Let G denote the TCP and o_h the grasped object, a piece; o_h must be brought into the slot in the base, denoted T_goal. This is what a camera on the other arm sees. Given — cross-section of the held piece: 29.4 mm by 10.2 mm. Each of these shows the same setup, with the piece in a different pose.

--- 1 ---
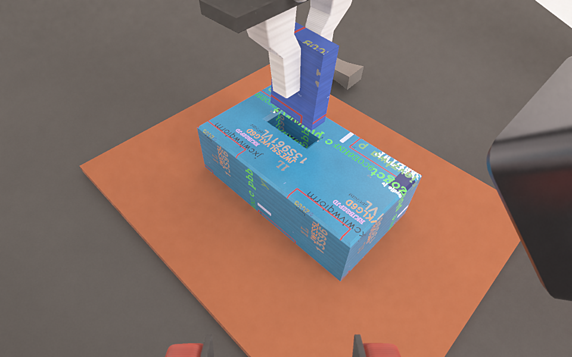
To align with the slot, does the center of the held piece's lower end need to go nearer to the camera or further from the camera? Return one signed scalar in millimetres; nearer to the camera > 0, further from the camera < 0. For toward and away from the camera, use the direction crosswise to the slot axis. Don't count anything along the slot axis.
-1.6
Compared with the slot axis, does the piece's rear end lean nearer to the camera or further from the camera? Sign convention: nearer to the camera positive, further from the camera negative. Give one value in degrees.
1
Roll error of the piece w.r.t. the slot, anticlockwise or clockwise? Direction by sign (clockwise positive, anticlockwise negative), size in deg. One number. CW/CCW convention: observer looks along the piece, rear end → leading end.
0
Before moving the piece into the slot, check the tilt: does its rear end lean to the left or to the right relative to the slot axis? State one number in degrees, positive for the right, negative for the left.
2
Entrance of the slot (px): (292, 127)
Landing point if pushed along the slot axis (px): (296, 129)

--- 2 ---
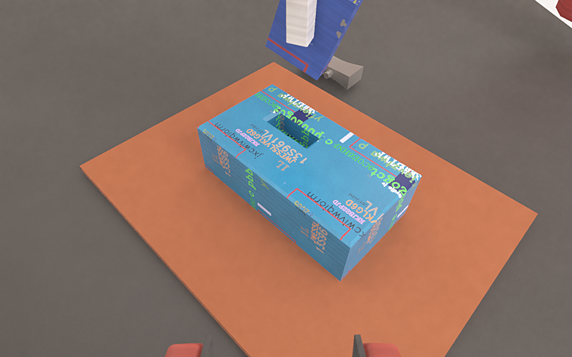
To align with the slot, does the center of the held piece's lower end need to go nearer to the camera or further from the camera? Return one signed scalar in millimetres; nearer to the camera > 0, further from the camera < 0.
5.7
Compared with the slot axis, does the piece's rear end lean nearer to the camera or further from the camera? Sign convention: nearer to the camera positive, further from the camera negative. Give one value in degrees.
13
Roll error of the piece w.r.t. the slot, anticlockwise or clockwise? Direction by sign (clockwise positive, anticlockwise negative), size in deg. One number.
-16
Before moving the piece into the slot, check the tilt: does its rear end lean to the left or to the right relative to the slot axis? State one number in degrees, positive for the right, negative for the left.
15
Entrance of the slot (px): (292, 127)
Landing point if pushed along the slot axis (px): (293, 120)

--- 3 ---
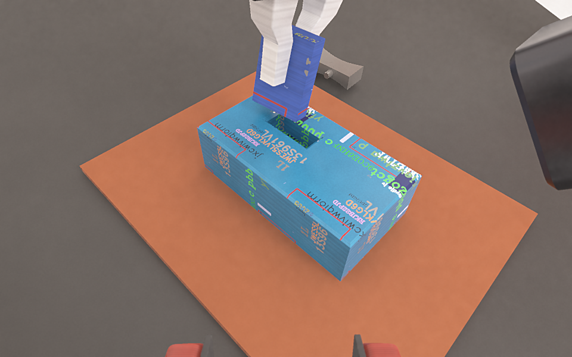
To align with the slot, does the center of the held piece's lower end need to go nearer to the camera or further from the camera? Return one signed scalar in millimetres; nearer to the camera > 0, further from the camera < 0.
8.6
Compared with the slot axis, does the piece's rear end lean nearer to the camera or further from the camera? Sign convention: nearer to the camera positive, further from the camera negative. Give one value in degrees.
-10
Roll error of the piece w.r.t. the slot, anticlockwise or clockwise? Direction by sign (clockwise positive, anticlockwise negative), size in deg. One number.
-10
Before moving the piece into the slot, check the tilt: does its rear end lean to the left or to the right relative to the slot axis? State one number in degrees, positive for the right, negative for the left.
9
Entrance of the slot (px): (292, 127)
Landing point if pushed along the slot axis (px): (278, 116)

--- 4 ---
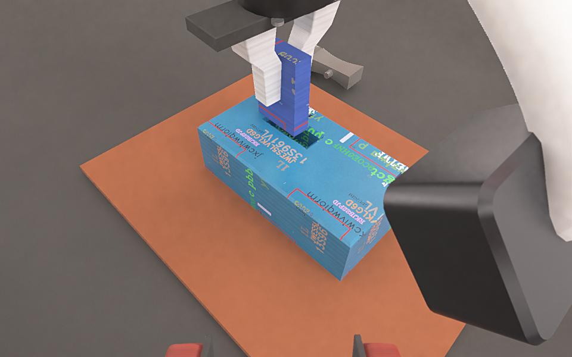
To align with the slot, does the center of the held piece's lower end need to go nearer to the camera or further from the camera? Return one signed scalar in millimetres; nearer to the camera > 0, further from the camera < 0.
4.7
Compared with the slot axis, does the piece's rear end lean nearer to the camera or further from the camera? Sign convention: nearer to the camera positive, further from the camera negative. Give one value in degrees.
-2
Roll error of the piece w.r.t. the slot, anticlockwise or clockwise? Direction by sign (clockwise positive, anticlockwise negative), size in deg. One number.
3
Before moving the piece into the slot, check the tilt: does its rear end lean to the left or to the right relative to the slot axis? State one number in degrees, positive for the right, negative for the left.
-2
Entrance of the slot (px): (292, 127)
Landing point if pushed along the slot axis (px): (282, 121)

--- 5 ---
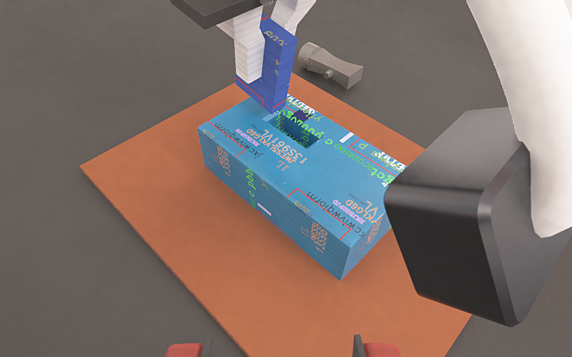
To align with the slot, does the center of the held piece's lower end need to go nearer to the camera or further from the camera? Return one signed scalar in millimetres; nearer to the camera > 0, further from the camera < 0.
15.0
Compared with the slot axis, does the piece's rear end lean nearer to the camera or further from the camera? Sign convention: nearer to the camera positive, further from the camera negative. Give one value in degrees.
6
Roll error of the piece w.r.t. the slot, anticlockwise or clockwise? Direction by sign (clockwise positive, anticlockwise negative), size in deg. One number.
0
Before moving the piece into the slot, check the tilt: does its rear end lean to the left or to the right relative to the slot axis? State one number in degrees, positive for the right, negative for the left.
6
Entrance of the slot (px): (292, 127)
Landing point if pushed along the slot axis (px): (260, 109)
